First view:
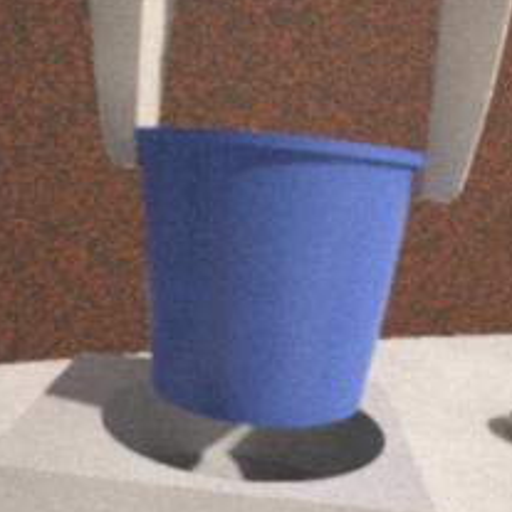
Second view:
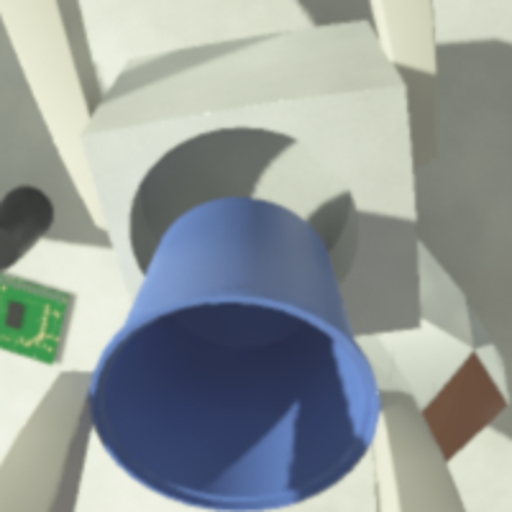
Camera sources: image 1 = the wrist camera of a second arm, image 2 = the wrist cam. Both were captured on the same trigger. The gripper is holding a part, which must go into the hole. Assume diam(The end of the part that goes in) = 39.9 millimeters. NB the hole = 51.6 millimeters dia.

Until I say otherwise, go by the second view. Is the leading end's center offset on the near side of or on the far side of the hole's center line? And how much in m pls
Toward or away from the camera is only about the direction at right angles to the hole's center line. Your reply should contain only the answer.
0.009 m to the far side
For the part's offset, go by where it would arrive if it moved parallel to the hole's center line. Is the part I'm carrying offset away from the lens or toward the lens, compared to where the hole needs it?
It's offset away from the lens.
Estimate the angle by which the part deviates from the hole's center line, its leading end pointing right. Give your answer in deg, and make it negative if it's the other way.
-0.1
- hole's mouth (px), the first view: [244, 418]
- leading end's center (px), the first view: [257, 386]
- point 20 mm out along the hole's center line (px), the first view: [255, 310]
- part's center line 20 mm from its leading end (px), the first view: [267, 283]
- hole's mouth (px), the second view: [243, 235]
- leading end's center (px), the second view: [242, 277]
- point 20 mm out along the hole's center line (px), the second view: [240, 284]
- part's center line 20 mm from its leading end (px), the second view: [238, 329]
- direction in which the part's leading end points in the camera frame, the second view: [0.06, -0.59, 0.81]
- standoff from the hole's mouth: 0.004 m
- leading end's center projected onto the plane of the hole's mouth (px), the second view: [242, 269]
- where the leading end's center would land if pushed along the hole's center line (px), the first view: [255, 403]
